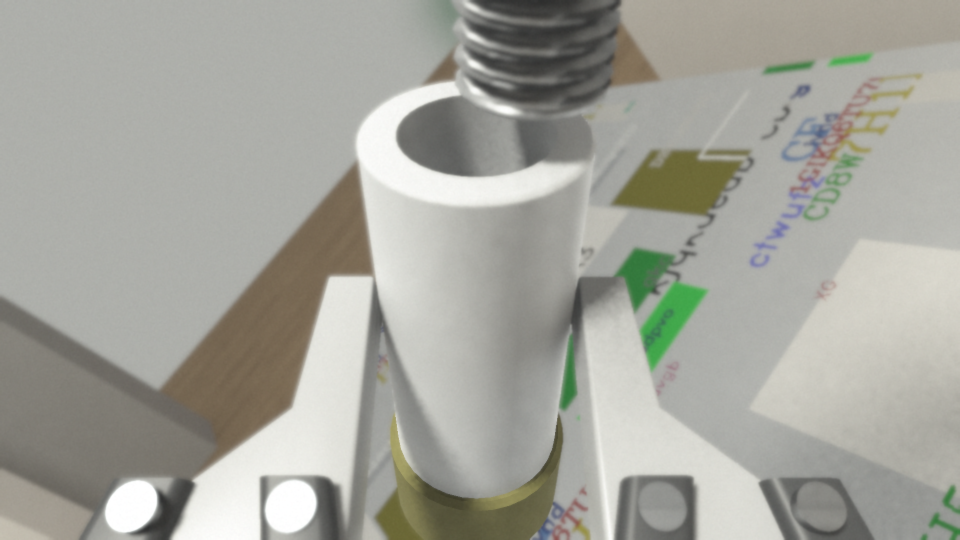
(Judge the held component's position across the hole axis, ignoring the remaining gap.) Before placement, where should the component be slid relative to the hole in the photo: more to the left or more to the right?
It should be slid more to the left.

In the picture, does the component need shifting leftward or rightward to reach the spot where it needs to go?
It needs shifting leftward.

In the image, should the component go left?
Yes
